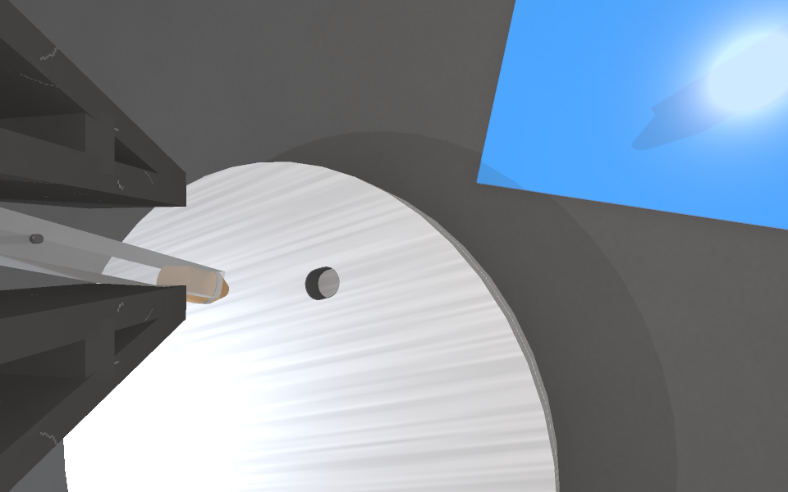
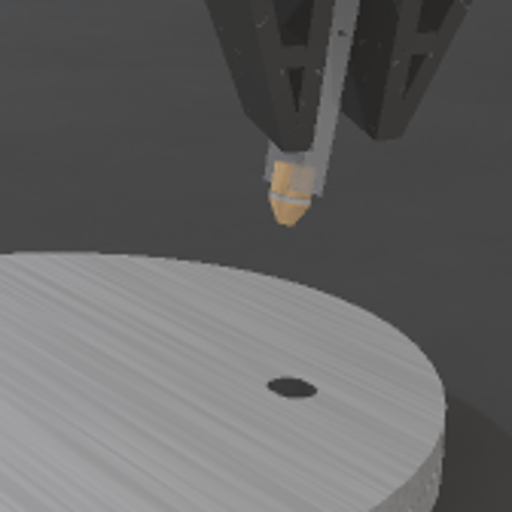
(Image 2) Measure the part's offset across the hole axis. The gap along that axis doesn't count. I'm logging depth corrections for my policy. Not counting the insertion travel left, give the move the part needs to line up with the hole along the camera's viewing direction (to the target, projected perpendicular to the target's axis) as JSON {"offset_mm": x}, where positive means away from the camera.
{"offset_mm": -2}

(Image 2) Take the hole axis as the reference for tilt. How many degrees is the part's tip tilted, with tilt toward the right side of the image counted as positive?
-8.6°

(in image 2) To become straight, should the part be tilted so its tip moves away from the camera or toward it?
It should be tilted so its tip moves away from the camera.

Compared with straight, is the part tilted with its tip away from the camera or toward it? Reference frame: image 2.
It's tilted with its tip toward the camera.

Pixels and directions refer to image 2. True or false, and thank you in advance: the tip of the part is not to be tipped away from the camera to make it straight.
False

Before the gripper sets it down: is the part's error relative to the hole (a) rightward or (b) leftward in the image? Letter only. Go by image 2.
b
